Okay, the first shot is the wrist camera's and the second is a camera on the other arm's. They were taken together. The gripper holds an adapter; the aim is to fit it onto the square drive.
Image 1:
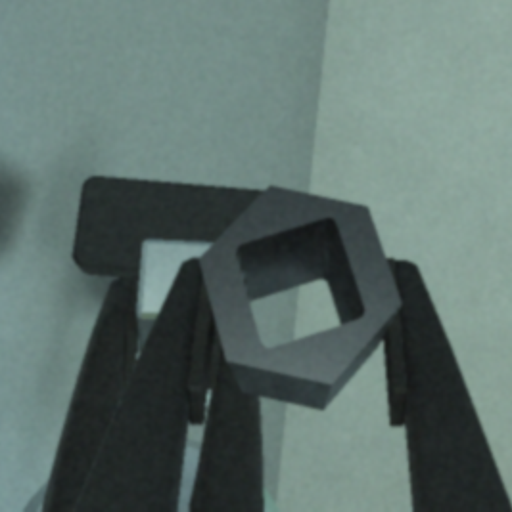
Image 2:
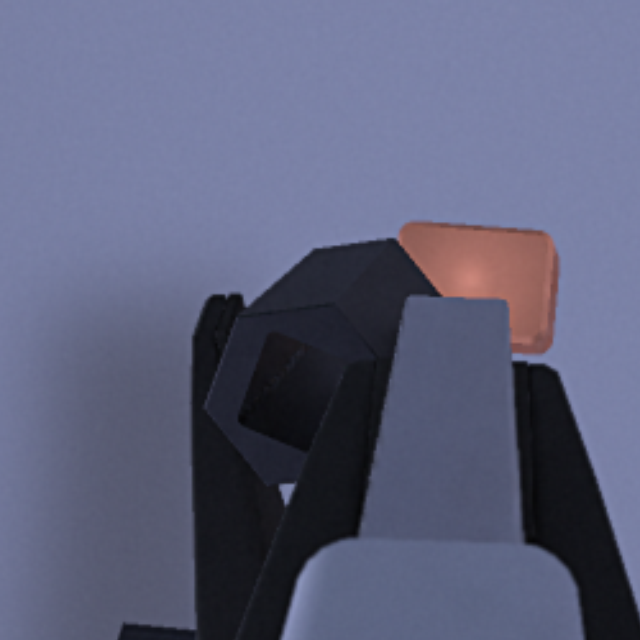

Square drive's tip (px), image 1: x=179, y=278
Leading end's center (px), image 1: x=298, y=329
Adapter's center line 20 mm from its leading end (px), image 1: x=299, y=308
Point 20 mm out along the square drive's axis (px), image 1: x=183, y=246
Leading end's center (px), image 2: x=300, y=396
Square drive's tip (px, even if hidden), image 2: x=455, y=345
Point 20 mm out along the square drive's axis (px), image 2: x=458, y=297
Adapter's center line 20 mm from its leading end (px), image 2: x=337, y=349
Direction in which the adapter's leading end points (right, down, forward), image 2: [-0.12, 0.08, -0.99]
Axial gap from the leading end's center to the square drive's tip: 1.6 mm
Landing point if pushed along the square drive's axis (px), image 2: x=298, y=400
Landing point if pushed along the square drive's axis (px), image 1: x=297, y=331

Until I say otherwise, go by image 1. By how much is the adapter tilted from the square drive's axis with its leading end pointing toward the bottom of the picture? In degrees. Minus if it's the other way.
-2.0

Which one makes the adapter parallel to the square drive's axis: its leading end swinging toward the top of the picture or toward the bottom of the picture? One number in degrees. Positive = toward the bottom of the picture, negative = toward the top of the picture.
2.0

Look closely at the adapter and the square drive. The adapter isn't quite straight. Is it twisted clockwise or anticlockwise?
anticlockwise

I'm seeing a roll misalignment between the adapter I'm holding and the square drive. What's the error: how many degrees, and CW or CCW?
18.3° CCW

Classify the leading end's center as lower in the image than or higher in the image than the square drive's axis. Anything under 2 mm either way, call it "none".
Lower

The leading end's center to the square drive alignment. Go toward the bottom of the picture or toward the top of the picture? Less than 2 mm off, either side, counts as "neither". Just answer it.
Up

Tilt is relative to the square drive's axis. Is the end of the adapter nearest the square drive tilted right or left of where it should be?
right

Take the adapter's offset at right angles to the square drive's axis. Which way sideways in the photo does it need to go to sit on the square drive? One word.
left
